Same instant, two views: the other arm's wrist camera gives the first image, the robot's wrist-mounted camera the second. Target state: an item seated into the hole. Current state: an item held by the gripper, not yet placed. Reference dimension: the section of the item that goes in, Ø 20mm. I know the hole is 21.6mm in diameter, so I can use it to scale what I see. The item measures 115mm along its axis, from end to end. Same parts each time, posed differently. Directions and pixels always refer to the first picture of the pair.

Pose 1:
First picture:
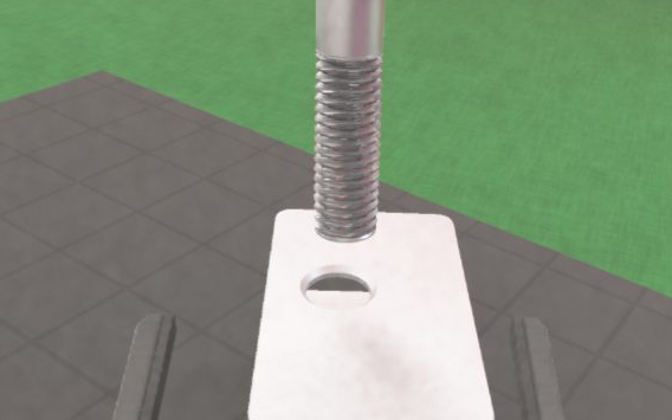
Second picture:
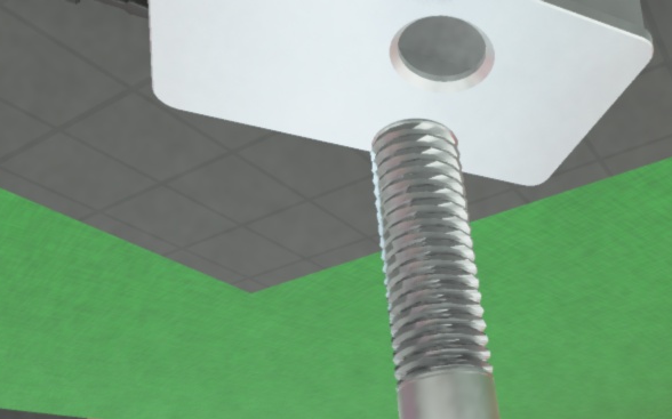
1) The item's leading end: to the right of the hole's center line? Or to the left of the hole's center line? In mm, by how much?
1.2 mm right
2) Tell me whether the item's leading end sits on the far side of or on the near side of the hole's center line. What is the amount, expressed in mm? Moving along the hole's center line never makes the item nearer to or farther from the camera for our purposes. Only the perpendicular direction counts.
7.0 mm to the near side
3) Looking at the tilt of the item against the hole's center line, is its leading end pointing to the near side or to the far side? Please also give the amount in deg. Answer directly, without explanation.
5.3 degrees to the near side
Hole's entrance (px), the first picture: (338, 286)
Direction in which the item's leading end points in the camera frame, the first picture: [-0.05, 0.94, 0.34]
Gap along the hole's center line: 26.6 mm

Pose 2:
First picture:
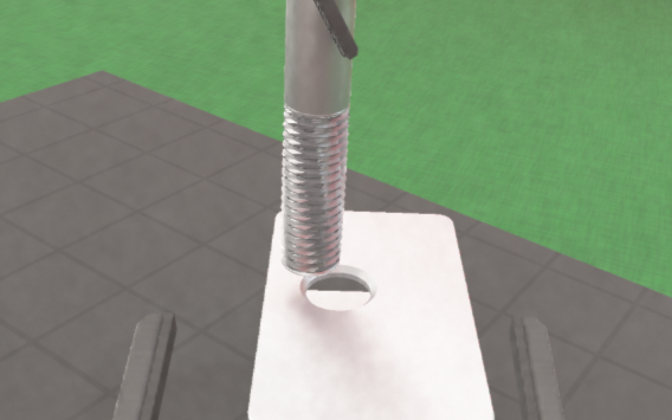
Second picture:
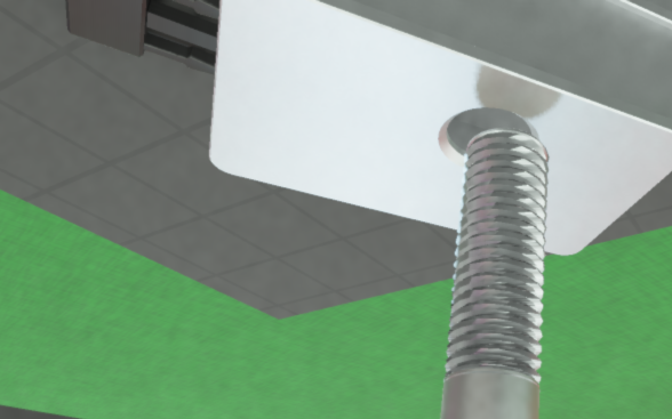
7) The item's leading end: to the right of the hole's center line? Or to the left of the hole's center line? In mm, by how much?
9.6 mm left
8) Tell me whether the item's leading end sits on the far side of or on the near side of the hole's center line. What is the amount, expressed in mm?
0.7 mm to the far side
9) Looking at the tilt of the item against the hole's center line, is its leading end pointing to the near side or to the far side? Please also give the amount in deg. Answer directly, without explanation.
2.5 degrees to the far side
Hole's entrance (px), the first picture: (338, 286)
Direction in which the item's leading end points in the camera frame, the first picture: [-0.09, 0.88, 0.46]
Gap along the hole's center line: 9.7 mm

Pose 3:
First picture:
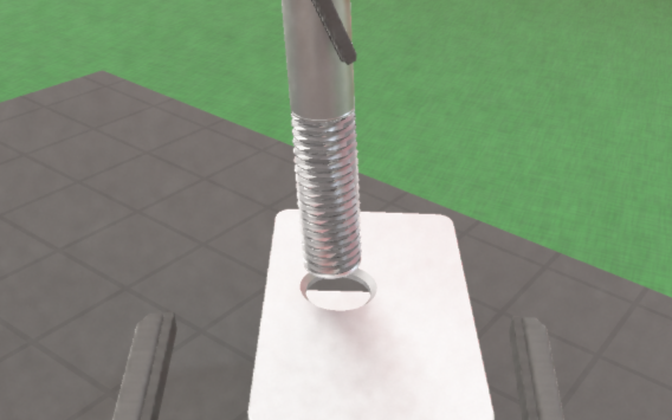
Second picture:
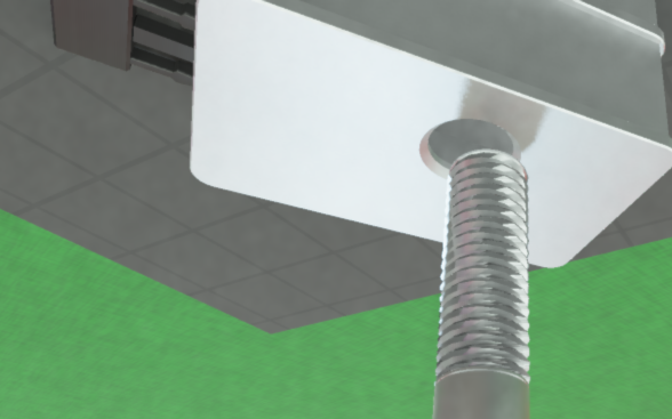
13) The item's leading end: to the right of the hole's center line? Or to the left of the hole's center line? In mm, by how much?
2.5 mm left
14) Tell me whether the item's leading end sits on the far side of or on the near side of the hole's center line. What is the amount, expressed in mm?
3.9 mm to the far side
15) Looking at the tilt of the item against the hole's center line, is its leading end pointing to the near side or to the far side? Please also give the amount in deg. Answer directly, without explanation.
2.3 degrees to the far side
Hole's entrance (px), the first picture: (338, 286)
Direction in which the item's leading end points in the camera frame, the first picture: [0.01, 0.89, 0.46]
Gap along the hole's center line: 6.9 mm

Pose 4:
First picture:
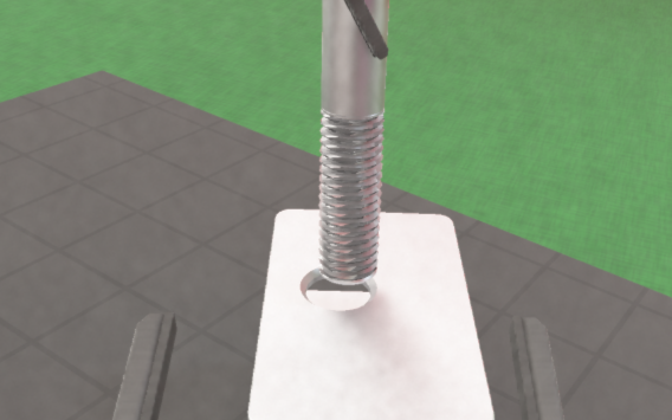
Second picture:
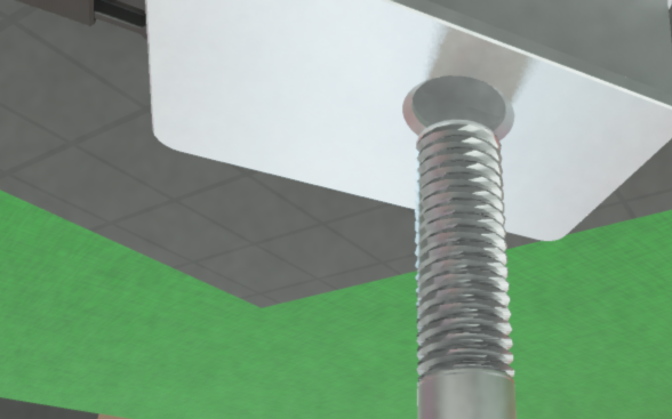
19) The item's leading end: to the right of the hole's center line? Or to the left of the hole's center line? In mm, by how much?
2.8 mm right
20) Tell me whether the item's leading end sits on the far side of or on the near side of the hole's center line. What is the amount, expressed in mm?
1.2 mm to the far side
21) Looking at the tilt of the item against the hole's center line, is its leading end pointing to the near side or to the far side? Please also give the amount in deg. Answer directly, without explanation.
3.5 degrees to the near side
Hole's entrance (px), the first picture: (338, 286)
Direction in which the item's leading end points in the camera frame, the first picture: [-0.05, 0.93, 0.37]
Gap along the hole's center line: 5.8 mm
